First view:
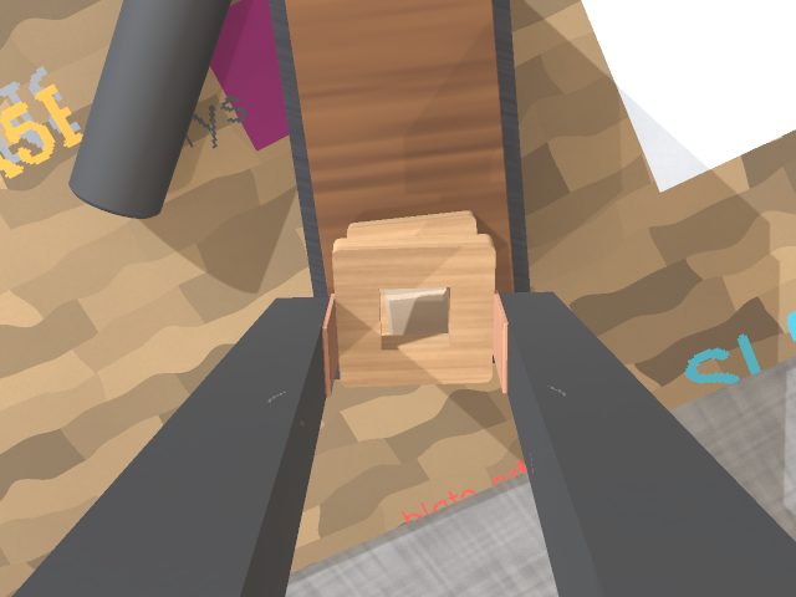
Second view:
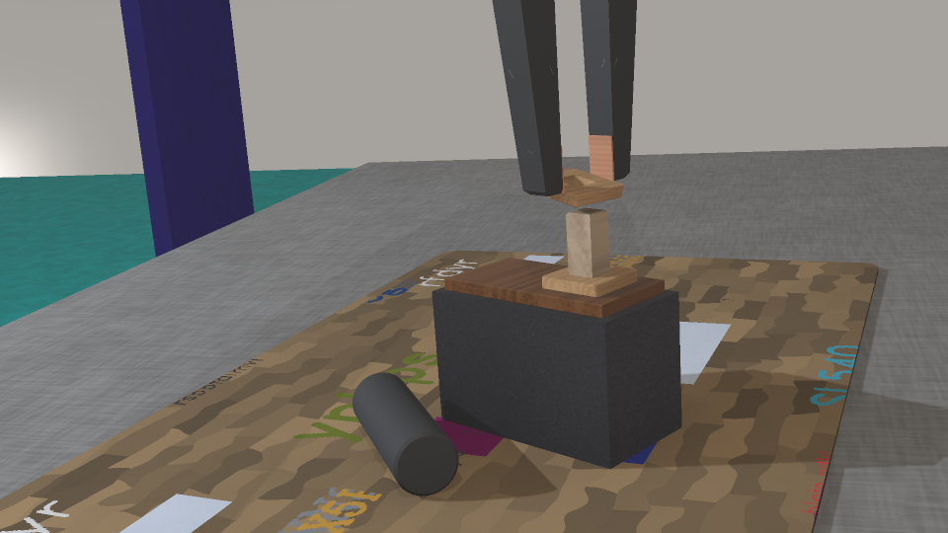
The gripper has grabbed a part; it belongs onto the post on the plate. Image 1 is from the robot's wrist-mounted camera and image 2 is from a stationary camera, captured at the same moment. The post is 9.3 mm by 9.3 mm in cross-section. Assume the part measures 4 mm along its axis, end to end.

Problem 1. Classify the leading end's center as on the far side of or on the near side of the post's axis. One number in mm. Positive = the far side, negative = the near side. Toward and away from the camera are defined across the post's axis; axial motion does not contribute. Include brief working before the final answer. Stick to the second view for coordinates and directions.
The second view: leading end at (573, 193), post at (586, 211)
The first view: leading end at (414, 305), post at (418, 323)
Let g be the gap along the axis, d the offset away from the second view's camera, and s the offset to the right in the second view
s ≈ -3.8 mm
In the second view it looks 5.7 mm out along the axis: 0.98 g + 0.19 d = 5.7
In the first view it looks -0.6 mm across the axis (right is positive): 0.74 d + 0.67 s = -0.6
Solving: g = 5.3 mm, d = 2.6 mm
So: 2.6
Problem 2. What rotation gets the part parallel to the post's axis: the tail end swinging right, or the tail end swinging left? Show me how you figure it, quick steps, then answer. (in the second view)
Leading end at (573, 193)
10 mm back along its center line: (576, 162)
If it were straight, that would be at (572, 161)
The difference has a component of 4.7 px right
At about 3.25 px/mm, that's 4.7 / 3.25 = 1.4 mm
Its tail end leans asin(1.4 / 10) = 8° that way, so its leading end points left
So: Left
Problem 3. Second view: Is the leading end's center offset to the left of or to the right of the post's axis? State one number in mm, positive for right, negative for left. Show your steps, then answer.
Leading end at (573, 193), post at (586, 211)
Gap along the axis ≈ 5.3 mm
Pushed straight on, it lands at (574, 210)
Its miss has a component of 12.4 px left
Scale that way ≈ 3.23 px/mm
Offset = 12.4 / 3.23 = 3.8 mm
So: -3.8
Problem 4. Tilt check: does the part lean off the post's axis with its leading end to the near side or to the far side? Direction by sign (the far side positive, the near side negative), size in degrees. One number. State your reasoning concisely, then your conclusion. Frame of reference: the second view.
Leading end at (573, 193)
10 mm back along its center line: (576, 162)
If it were straight, that would be at (572, 161)
The difference has a component of 0.5 px to the near side
At about 0.48 px/mm, that's 0.5 / 0.48 = 1.0 mm
Its tail end leans asin(1.0 / 10) = 6° that way, so its leading end points to the far side
So: 6
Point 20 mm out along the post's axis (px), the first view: (420, 376)
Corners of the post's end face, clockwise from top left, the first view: (389, 300), (443, 294), (448, 345), (395, 350)
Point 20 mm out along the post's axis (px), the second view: (584, 146)
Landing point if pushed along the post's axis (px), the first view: (414, 293)
